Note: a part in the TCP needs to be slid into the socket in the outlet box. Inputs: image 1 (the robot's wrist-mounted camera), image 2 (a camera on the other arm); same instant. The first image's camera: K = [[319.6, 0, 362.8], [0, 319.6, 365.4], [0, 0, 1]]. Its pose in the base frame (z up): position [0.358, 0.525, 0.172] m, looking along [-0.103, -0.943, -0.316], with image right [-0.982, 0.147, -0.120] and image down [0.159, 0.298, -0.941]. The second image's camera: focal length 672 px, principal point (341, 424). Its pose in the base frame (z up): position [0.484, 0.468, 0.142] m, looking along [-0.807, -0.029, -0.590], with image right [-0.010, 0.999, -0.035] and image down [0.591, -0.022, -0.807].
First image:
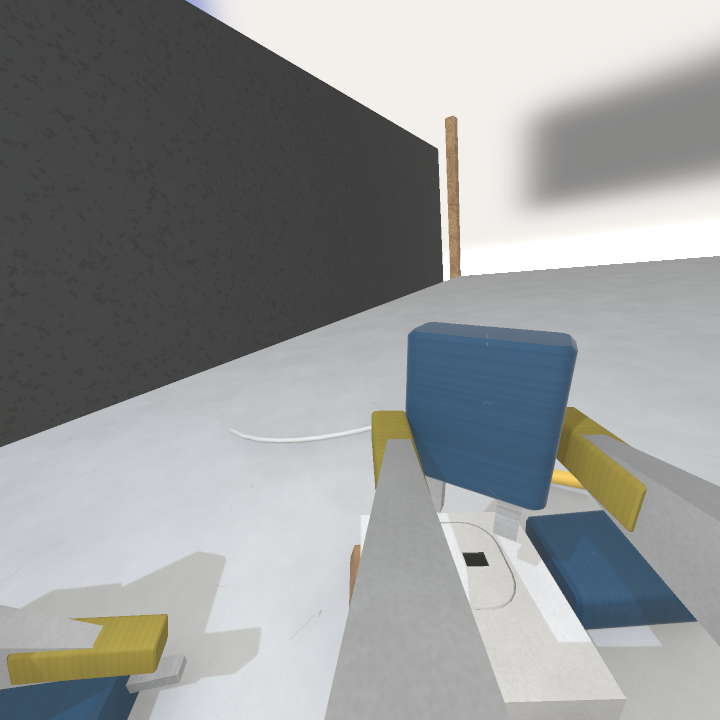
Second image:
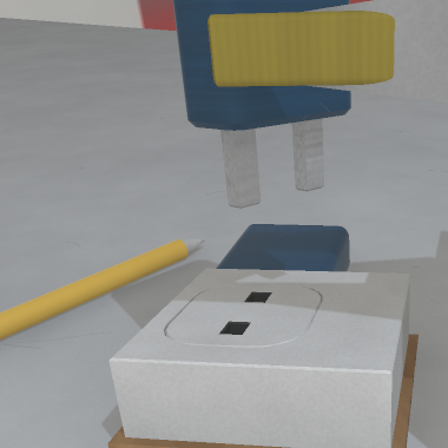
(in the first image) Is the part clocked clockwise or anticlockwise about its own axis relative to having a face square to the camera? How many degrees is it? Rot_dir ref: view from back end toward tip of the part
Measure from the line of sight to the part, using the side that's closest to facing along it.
9 deg clockwise

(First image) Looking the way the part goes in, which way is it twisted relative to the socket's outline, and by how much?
Clockwise, 31°

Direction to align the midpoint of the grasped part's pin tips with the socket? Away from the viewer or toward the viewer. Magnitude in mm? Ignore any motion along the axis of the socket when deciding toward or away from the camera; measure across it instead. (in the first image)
8.3 mm away

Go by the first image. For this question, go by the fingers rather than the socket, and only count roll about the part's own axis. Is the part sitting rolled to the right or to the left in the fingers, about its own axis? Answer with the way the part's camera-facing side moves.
left
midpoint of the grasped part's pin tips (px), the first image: (466, 519)
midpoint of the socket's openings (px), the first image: (445, 559)
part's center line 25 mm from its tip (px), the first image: (474, 449)
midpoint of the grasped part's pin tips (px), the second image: (279, 196)
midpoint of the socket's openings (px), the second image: (247, 311)
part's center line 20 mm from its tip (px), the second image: (272, 103)
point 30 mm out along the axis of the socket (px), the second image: (235, 190)
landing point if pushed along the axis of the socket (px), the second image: (286, 309)
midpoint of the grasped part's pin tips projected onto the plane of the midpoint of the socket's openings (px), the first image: (459, 585)
